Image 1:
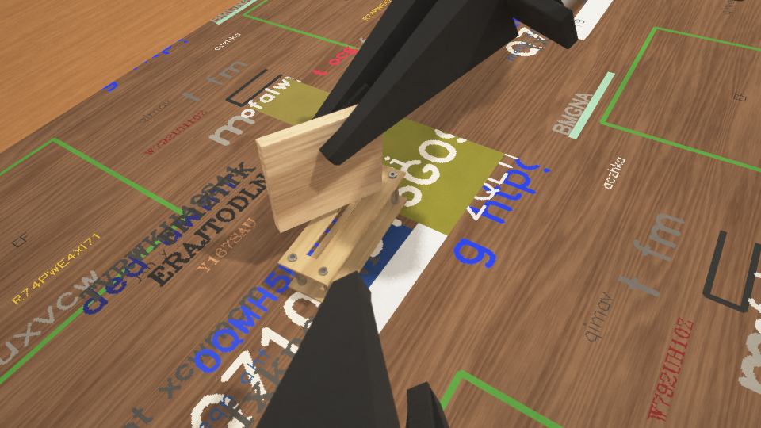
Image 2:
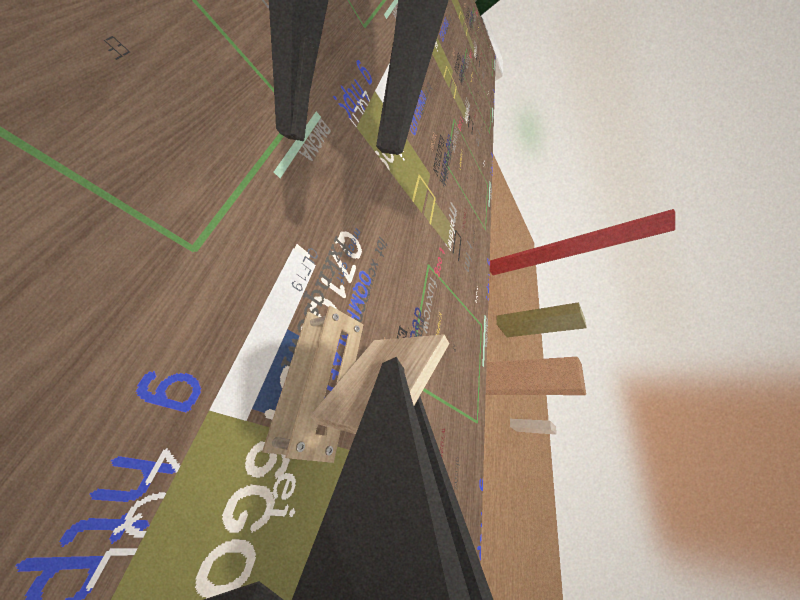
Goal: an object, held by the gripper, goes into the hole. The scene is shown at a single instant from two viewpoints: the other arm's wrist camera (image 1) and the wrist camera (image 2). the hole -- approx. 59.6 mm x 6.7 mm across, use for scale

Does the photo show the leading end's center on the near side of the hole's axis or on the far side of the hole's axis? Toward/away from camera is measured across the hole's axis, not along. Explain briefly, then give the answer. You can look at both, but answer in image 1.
Image 1: leading end at (330, 206), hole at (342, 214)
Image 2: leading end at (348, 377), hole at (334, 378)
Let g be the gap along the axis, d the offset away from image 1's camera, and s the offset to the right in image 1
s ≈ -5.1 mm
In image 1 it looks 5.3 mm out along the axis: 0.66 g + 0.75 d + 0.01 s = 5.3
In image 2 it looks -0.4 mm across the axis (down is positive): 0.9 d + 0.43 s = -0.4
Solving: g = 5.8 mm, d = 2.0 mm
Answer: far side

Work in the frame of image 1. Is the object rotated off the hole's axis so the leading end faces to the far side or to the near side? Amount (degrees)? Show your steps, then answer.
Leading end at (330, 206)
50 mm back along its center line: (323, 130)
If it were straight, that would be at (311, 133)
The difference has a component of 1.1 px to the far side
At about 1.44 px/mm, that's 1.1 / 1.44 = 0.8 mm
Its tail end leans asin(0.8 / 50) = 1° that way, so its leading end points to the near side
Answer: 1° to the near side

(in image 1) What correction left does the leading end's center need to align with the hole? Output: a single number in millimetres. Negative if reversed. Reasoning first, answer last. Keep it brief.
Leading end at (330, 206), hole at (342, 214)
Gap along the axis ≈ 5.9 mm
Pushed straight in, it lands at (332, 214)
Its miss has a component of 9.6 px left
Scale that way ≈ 1.89 px/mm
Offset = 9.6 / 1.89 = 5.1 mm
Answer: -5.1

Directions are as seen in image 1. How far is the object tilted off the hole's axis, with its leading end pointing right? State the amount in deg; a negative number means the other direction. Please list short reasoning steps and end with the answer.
Leading end at (330, 206)
50 mm back along its center line: (323, 130)
If it were straight, that would be at (311, 133)
The difference has a component of 11.6 px right
At about 2.26 px/mm, that's 11.6 / 2.26 = 5.1 mm
Its tail end leans asin(5.1 / 50) = 6° that way, so its leading end points left
Answer: -6

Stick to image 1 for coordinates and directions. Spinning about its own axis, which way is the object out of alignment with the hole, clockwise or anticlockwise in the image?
It's out clockwise.
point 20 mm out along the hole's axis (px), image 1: (336, 188)
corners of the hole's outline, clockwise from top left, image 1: (365, 176), (375, 179), (316, 258), (305, 253)
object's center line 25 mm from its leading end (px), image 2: (377, 379)
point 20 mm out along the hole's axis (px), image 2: (358, 377)
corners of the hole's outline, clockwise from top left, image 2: (342, 329), (349, 333), (325, 435), (315, 434)
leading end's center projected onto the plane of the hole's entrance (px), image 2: (341, 377)
